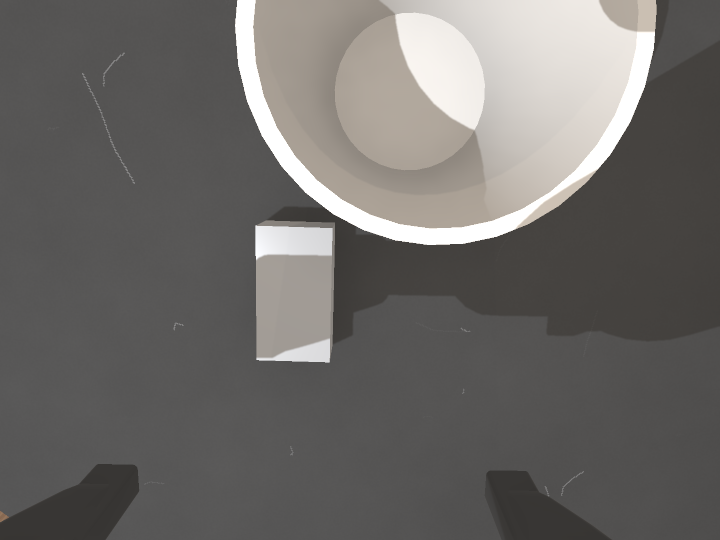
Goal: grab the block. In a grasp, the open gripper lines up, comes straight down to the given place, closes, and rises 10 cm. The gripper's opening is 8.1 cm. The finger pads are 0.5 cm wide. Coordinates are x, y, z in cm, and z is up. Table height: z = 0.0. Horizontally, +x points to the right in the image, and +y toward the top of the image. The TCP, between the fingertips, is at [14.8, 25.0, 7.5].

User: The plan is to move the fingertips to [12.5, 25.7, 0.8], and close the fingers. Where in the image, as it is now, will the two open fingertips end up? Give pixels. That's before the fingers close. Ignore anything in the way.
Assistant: [154, 352] and [378, 356]

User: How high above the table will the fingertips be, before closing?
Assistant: 0.8 cm

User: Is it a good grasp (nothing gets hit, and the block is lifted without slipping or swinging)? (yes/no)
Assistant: no

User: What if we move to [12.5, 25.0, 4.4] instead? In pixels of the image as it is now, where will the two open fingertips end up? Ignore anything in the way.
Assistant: [105, 416] and [380, 421]

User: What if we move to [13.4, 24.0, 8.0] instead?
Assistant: [74, 533] and [429, 539]

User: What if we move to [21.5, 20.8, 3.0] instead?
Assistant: [405, 512] and [644, 516]
